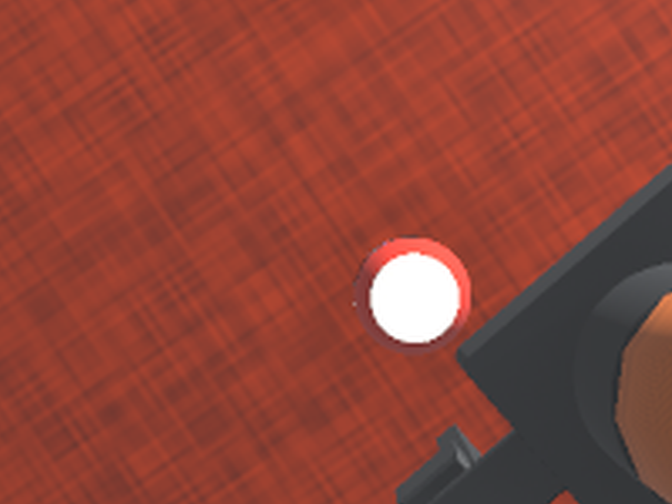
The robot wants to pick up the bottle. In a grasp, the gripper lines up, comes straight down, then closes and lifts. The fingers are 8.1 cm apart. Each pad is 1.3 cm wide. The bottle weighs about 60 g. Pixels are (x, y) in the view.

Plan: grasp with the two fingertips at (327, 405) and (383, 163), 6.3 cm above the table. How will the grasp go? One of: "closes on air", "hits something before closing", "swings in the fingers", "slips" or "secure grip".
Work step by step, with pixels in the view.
Way in: clear.
The fingers overlap it by 2.1 cm from their tips.
They meet a corner or a slope.
That's too steep for friction to hold.
Answer: slips
